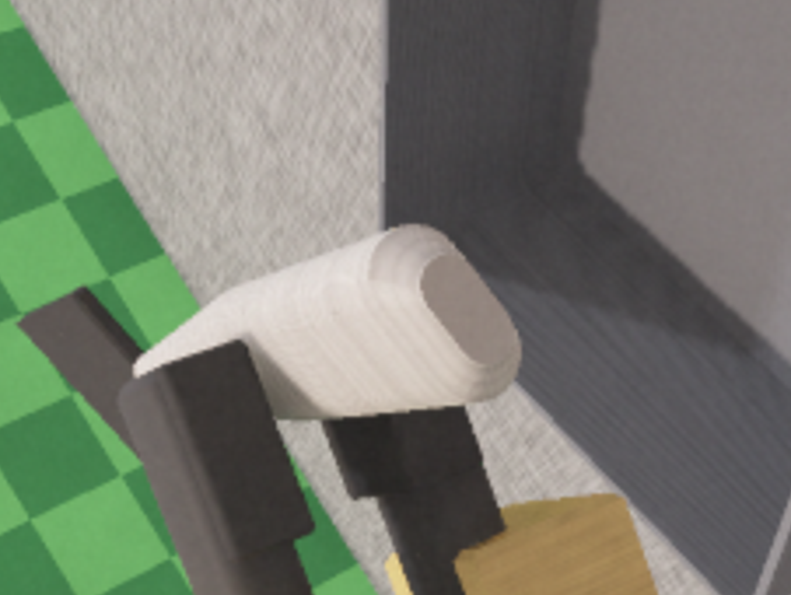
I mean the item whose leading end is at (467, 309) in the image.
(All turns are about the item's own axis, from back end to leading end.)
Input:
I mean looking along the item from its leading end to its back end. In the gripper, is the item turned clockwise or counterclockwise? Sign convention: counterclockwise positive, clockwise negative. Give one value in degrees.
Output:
21
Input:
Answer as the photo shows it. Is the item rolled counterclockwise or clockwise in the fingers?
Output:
counterclockwise
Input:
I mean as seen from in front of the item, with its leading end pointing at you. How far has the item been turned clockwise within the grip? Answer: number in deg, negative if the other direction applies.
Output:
-21
